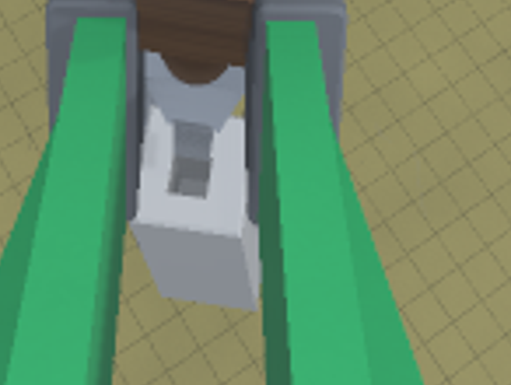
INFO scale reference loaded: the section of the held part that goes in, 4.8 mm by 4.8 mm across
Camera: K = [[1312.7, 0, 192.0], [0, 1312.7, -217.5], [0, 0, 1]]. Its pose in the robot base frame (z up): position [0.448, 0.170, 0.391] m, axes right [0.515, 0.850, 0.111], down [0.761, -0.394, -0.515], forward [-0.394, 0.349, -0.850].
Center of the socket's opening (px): x=189, y=175
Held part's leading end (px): x=194, y=140
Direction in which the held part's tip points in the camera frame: [0.00, 0.50, 0.87]
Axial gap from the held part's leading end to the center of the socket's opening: 8 mm
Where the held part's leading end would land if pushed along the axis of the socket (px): x=199, y=159
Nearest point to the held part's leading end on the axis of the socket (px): x=184, y=157

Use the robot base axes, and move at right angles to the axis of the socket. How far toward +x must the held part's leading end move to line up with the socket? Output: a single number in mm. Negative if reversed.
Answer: 1

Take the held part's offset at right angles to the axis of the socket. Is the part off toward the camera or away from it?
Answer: away

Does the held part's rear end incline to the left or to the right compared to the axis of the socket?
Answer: Right

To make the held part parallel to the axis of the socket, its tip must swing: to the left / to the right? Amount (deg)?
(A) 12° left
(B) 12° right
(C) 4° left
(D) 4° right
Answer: D

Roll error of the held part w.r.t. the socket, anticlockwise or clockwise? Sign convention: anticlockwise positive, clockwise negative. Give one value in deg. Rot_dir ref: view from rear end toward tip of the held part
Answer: 0

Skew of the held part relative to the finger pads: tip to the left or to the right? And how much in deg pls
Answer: 0°

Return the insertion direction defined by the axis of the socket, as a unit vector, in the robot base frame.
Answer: [0.15, 0.14, -0.98]

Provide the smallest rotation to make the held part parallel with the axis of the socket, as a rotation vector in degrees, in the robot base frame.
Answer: [2, -7, -1]

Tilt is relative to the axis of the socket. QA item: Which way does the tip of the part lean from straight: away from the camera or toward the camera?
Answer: The tip leans 6° away from the camera.
